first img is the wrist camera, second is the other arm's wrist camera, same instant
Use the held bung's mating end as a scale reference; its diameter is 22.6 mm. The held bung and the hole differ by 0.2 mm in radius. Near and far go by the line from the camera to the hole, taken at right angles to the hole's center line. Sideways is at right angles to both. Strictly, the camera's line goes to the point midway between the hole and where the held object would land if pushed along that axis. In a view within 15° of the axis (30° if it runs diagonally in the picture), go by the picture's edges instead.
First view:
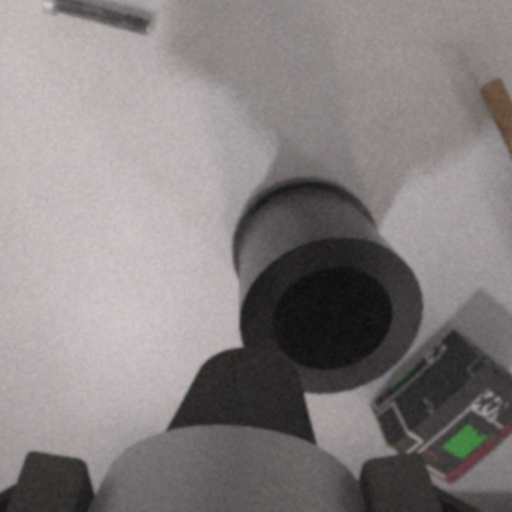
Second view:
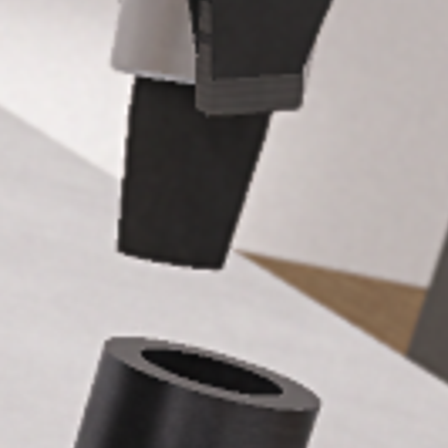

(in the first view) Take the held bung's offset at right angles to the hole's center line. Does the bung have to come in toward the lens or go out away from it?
in

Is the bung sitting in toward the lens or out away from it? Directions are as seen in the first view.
out

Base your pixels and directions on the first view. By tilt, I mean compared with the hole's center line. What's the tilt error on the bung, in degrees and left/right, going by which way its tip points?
5° right

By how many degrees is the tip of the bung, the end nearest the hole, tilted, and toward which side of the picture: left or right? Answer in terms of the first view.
5° to the right

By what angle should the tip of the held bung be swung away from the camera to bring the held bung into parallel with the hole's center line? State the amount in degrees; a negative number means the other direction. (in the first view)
3

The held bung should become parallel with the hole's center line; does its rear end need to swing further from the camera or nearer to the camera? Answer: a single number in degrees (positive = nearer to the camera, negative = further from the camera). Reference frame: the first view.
3
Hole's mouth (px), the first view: (333, 320)
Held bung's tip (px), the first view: (247, 387)
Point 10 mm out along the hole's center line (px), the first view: (341, 342)
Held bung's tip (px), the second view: (169, 259)
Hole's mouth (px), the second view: (211, 371)
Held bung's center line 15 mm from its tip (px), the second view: (186, 172)
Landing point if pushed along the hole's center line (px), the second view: (146, 338)
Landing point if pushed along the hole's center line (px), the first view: (247, 351)
